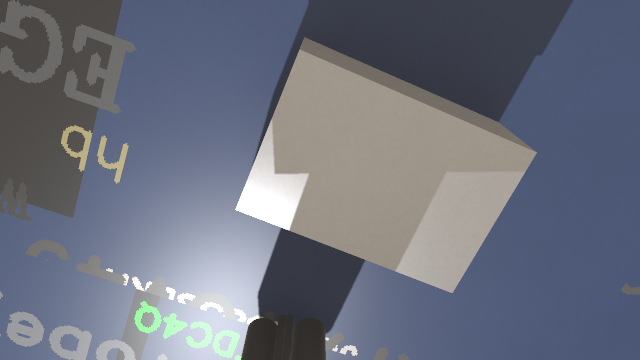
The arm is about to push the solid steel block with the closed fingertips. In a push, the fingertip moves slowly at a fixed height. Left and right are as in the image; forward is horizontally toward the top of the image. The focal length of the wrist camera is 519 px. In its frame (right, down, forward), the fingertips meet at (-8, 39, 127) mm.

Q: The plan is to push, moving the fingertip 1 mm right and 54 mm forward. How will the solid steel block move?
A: It slides, and turns clockwise by about 45° (seen from above).

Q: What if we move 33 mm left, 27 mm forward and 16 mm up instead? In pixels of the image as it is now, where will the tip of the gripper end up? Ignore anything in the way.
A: (114, 275)
